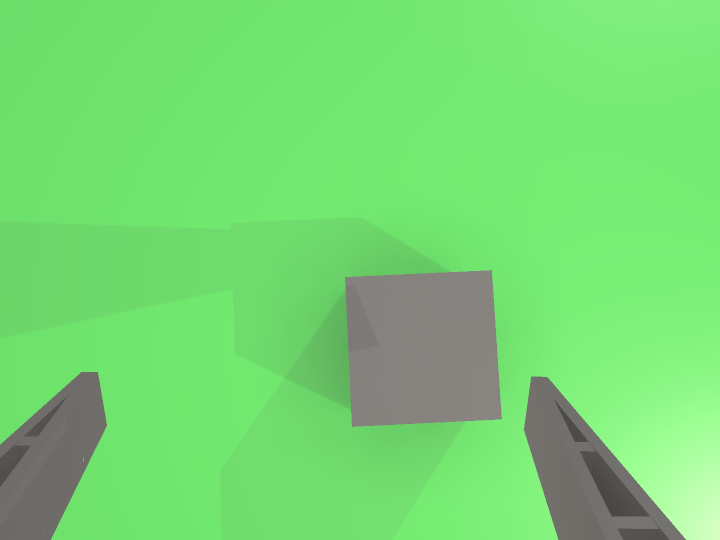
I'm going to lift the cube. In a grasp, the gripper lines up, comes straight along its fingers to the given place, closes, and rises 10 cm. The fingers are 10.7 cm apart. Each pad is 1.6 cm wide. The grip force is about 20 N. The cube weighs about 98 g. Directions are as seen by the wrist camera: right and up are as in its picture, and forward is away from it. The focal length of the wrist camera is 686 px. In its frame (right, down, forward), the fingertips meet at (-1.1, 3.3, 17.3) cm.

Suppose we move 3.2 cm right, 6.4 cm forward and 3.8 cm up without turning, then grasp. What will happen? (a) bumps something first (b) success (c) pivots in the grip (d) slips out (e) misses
b

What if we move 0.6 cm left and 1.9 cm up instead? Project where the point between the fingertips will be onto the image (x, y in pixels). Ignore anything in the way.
(293, 327)

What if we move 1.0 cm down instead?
(315, 441)

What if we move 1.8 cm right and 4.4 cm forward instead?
(379, 374)

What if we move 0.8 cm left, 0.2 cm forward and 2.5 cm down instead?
(285, 499)

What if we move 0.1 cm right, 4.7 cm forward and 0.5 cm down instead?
(328, 390)

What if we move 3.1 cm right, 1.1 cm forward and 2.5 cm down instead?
(431, 485)

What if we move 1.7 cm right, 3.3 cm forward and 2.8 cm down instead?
(379, 475)

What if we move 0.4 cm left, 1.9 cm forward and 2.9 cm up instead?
(304, 284)
